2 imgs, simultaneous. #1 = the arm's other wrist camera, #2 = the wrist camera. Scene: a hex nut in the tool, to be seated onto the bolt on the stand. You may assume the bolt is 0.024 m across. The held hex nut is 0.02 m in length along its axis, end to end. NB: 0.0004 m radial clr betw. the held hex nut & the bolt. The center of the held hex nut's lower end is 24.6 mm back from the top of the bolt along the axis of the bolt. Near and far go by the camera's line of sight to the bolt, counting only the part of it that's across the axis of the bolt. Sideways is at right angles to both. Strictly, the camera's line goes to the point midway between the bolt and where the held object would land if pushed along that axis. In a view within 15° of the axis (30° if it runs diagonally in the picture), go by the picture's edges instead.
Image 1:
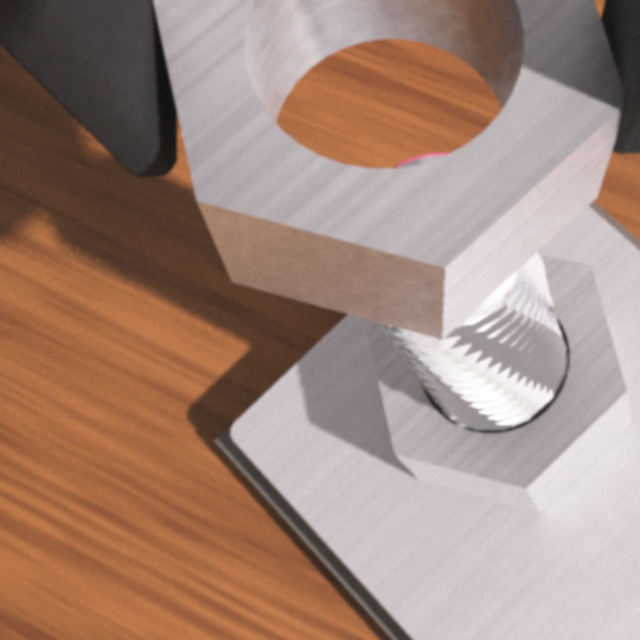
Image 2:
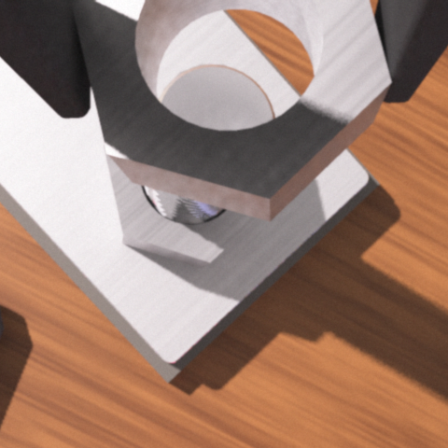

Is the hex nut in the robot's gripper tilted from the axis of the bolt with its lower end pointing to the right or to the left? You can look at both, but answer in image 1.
left
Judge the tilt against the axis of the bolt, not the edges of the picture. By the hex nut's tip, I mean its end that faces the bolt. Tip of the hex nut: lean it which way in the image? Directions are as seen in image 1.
Right
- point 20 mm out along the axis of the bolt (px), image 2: [231, 94]
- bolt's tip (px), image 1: [434, 235]
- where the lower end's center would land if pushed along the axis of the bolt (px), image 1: [434, 236]
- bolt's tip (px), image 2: [216, 124]
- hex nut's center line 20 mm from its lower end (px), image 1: [384, 42]
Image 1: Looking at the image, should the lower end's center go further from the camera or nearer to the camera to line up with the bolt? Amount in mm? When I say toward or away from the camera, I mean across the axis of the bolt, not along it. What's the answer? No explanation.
0 mm
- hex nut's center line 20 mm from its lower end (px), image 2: [229, 39]
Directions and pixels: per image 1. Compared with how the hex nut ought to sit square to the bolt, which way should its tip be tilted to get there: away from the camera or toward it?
Toward it
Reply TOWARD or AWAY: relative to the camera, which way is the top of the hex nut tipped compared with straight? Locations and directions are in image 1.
TOWARD
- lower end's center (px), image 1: [390, 144]
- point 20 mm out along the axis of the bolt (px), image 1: [400, 163]
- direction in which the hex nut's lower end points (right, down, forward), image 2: [0.03, 0.09, 1.00]
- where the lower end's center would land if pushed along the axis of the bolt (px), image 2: [216, 123]
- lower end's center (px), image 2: [235, 85]
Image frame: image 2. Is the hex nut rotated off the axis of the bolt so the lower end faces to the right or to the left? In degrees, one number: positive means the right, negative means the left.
10
